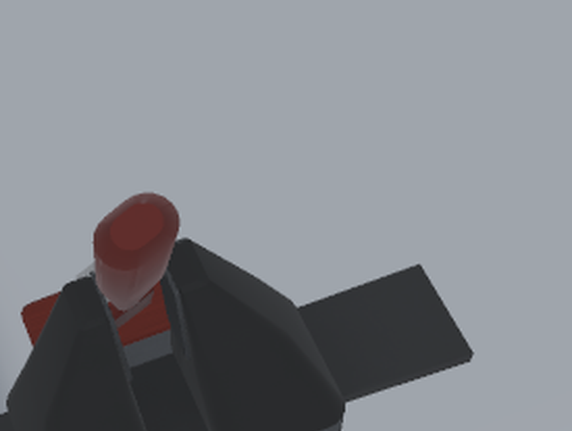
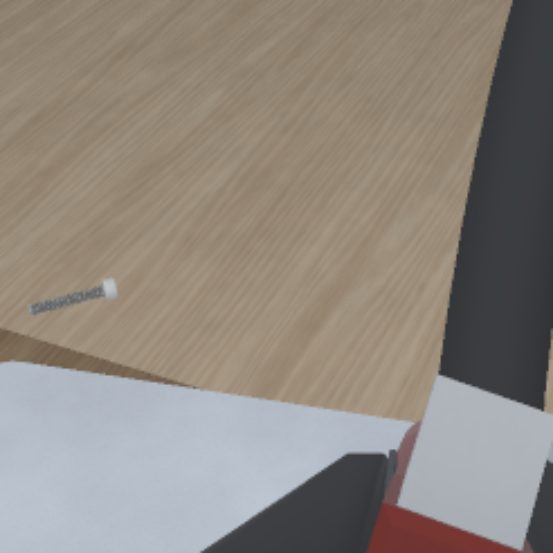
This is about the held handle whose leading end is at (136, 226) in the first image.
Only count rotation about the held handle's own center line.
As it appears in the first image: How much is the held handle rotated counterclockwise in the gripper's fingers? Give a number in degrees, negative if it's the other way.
18
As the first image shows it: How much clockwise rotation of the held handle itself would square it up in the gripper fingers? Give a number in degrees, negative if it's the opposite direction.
18
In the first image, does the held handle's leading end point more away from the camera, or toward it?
toward
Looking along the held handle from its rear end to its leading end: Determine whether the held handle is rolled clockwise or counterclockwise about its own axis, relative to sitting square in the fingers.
clockwise
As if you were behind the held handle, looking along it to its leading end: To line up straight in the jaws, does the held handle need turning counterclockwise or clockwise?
counterclockwise
